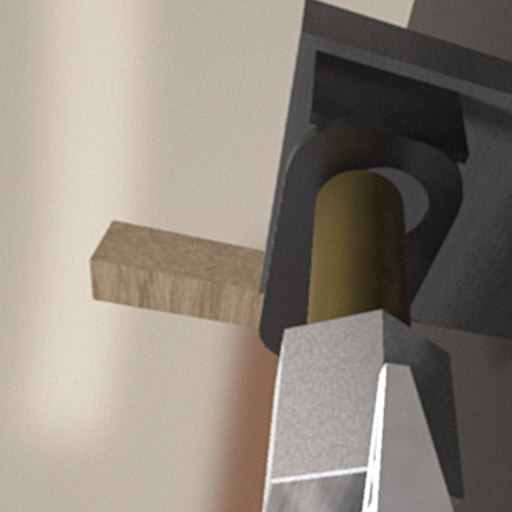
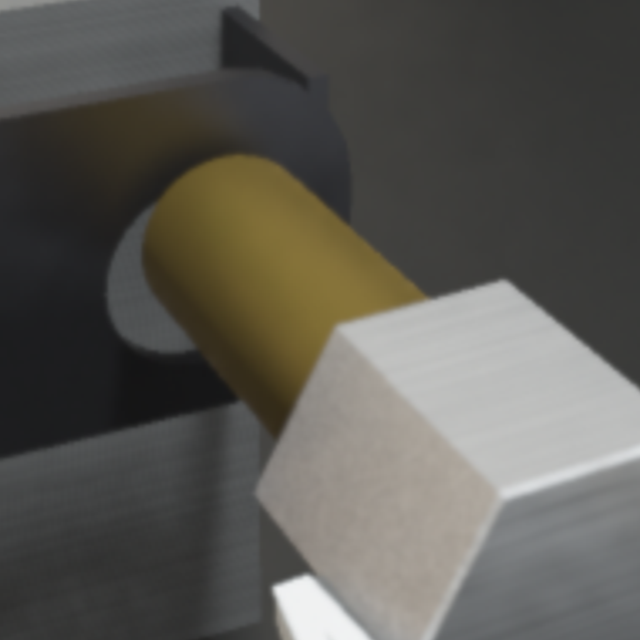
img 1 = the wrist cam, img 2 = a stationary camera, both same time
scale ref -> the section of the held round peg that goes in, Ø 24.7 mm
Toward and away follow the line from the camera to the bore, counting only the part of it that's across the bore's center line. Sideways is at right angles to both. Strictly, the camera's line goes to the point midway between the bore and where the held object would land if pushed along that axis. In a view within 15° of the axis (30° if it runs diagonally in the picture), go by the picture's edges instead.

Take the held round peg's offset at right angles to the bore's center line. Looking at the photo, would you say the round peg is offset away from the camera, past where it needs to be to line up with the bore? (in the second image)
No

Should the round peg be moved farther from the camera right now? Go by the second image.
Yes

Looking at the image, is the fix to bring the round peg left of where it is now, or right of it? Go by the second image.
The fix is to bring it left.

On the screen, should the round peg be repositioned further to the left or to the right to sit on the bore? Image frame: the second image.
It should be repositioned further to the left.
